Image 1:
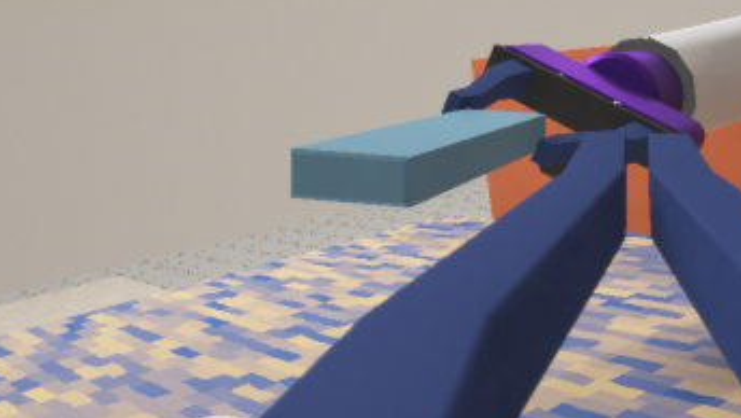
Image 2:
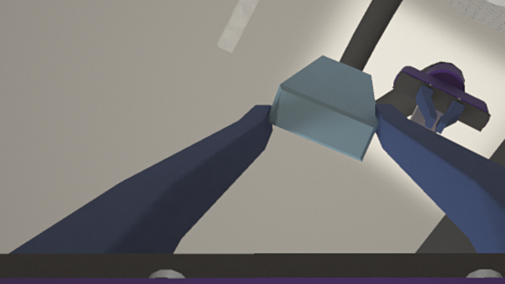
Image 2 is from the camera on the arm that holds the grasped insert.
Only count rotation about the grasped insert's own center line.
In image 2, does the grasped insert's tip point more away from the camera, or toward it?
Away
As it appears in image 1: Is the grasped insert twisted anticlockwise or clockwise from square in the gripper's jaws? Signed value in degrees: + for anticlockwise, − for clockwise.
22
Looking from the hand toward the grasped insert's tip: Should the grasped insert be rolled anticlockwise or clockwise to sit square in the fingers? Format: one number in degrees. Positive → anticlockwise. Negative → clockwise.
22
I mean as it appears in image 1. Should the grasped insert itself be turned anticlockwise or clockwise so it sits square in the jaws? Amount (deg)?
Clockwise, 22°
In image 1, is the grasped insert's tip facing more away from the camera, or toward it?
Toward
